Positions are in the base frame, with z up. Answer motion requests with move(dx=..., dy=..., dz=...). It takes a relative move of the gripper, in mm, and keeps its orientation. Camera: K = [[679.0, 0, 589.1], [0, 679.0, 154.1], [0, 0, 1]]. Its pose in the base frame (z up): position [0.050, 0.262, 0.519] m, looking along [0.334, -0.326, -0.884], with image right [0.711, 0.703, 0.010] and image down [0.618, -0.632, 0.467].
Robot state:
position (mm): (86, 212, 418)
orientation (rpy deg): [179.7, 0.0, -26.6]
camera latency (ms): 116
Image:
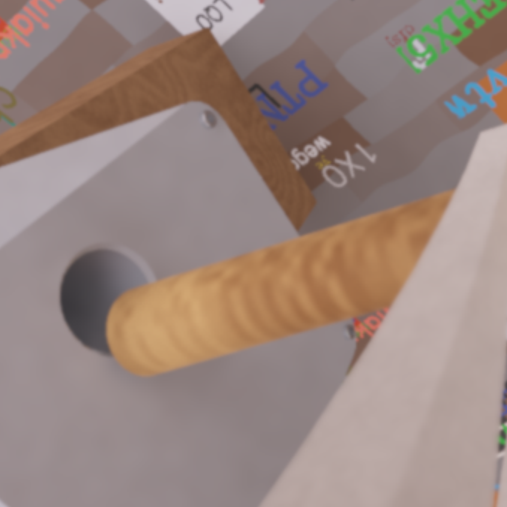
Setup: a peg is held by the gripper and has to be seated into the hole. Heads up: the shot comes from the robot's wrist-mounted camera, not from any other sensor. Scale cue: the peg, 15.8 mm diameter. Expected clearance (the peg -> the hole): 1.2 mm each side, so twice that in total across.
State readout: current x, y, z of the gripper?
(86, 212, 418)
